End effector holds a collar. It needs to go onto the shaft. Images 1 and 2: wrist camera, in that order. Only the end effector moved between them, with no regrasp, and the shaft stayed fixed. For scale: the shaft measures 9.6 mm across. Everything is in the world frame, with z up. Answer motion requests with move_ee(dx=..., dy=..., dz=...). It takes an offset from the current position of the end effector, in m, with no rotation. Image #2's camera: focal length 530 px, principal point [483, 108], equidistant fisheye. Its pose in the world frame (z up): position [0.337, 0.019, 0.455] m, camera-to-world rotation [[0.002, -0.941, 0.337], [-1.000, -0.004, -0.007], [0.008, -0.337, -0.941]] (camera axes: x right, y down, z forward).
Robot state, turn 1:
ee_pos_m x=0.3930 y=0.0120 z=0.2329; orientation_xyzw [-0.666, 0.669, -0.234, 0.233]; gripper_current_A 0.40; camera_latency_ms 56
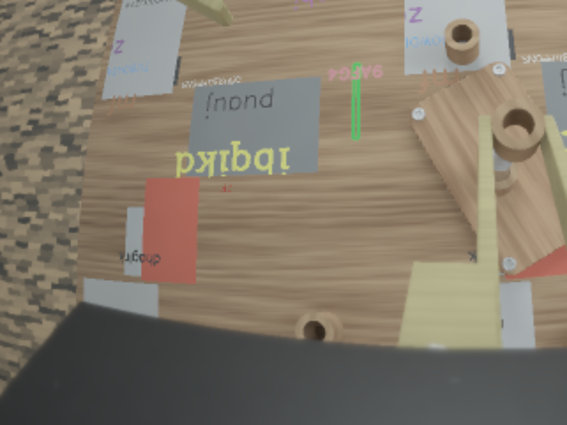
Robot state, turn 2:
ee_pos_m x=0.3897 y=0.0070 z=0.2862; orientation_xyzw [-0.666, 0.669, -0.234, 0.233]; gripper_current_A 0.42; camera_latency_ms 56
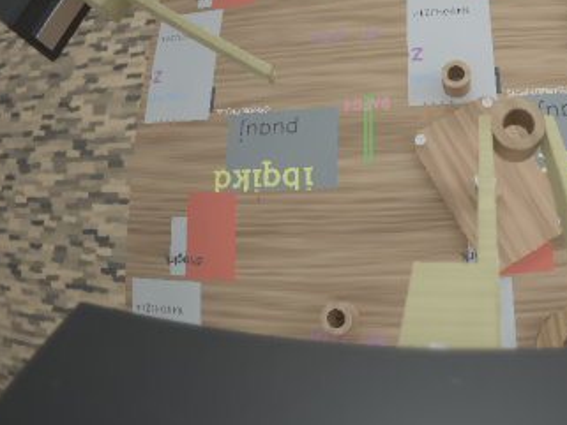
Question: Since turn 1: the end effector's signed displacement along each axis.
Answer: x=-0.0033 y=-0.0050 z=0.0533
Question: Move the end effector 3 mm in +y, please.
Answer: move_ee(dx=0.0000, dy=0.0030, dz=0.0000)
